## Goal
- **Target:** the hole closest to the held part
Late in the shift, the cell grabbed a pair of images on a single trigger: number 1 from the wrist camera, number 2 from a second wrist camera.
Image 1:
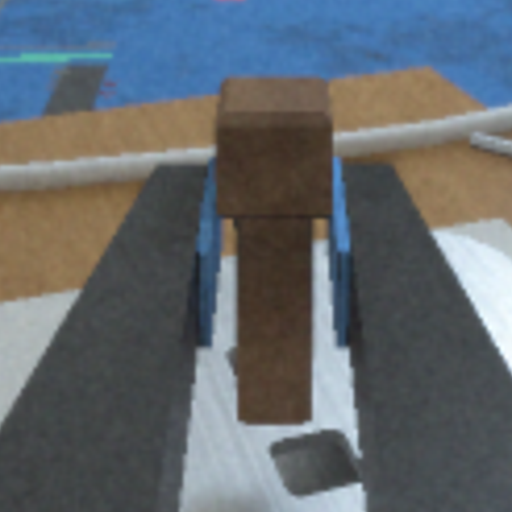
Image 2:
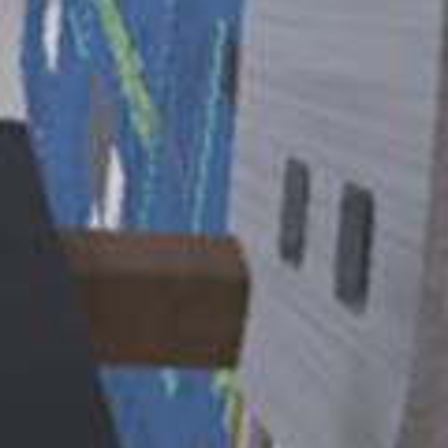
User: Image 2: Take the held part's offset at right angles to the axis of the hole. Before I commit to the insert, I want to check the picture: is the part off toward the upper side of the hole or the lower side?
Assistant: It's off toward the lower side in the picture.

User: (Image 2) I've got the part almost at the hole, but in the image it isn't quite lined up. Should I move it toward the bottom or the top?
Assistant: top

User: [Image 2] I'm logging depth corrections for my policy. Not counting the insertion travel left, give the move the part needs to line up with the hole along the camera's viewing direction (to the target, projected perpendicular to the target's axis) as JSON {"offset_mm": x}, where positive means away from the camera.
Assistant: {"offset_mm": -2.0}

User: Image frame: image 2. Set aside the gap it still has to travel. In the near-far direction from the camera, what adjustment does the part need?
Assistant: Move it nearer the camera.

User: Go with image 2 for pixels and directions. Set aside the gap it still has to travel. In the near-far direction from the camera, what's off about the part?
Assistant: It's too far from the camera.
